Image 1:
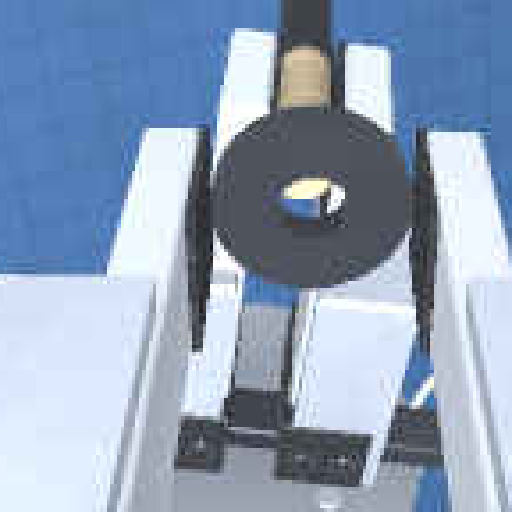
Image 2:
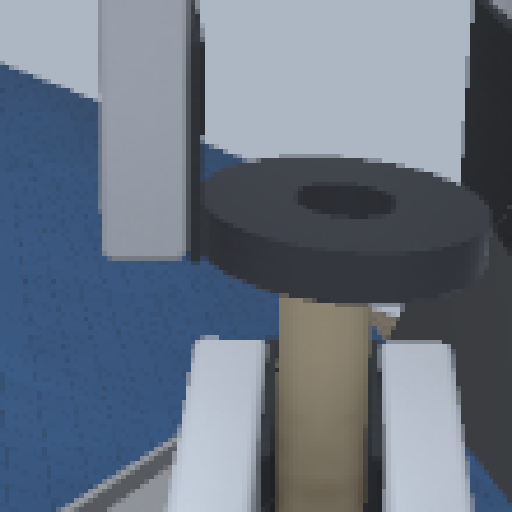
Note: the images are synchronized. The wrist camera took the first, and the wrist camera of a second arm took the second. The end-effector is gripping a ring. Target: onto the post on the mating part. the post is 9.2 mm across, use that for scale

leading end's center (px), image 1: (311, 188)
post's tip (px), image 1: (301, 172)
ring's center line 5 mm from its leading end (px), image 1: (312, 208)
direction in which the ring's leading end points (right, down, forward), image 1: [-0.06, -0.45, 0.89]
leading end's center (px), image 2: (341, 248)
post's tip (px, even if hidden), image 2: (325, 277)
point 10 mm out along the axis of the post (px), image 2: (327, 180)
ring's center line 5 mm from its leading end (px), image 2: (346, 201)
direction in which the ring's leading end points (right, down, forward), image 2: [-0.09, 0.95, 0.31]
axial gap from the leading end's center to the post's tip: 3.2 mm
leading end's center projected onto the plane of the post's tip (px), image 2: (340, 279)
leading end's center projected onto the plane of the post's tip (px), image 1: (311, 177)

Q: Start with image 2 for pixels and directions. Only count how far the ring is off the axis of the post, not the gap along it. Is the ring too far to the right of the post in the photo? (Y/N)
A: Y

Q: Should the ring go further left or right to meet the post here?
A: left

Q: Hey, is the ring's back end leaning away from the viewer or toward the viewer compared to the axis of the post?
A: toward

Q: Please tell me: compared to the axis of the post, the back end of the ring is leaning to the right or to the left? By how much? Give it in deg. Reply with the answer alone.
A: right, 3°

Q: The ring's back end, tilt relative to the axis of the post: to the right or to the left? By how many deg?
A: right, 3°
